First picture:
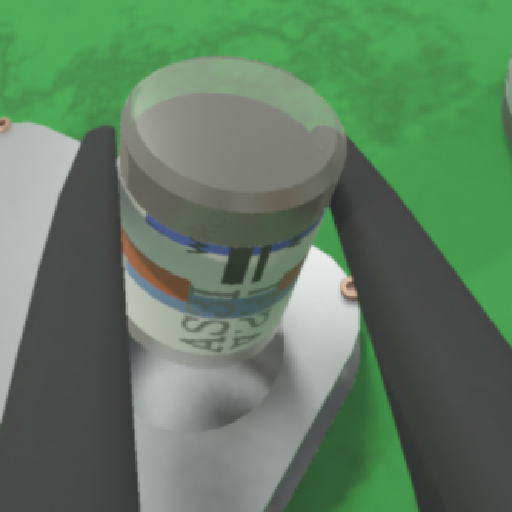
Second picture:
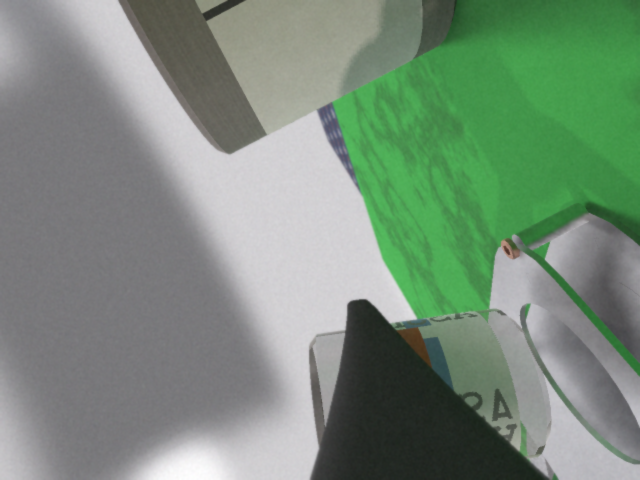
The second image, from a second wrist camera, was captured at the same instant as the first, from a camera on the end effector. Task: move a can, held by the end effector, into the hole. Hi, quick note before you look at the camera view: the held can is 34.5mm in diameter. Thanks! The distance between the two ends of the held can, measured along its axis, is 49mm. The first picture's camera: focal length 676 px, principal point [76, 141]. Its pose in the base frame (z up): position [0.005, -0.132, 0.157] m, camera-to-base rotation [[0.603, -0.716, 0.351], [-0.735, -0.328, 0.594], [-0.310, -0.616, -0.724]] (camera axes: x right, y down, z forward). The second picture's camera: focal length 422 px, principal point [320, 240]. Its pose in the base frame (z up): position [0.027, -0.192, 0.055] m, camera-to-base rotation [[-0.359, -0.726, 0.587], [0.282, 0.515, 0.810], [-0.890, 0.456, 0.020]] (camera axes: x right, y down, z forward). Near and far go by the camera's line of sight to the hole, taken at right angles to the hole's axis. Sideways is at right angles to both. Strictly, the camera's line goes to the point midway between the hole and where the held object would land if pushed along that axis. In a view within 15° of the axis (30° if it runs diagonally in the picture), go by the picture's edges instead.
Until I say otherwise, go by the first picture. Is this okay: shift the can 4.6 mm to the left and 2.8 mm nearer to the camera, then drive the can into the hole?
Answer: No. Tilt the can's back end 19 degrees to the left, pivoting on its leading end. Then make that move, and push it straight in.
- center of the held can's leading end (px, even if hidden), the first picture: [194, 293]
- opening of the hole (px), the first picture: [189, 336]
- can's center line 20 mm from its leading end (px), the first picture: [208, 233]
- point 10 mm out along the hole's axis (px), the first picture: [179, 316]
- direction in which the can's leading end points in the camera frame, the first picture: [0.00, 0.71, 0.70]
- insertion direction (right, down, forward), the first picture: [0.31, 0.62, 0.72]
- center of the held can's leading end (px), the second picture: [517, 377]
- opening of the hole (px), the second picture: [573, 378]
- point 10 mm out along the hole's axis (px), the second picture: [535, 397]
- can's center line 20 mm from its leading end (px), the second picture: [435, 389]
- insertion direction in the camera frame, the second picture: [0.89, -0.46, -0.02]
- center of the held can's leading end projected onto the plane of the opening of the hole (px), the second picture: [557, 357]
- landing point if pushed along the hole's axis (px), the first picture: [204, 317]
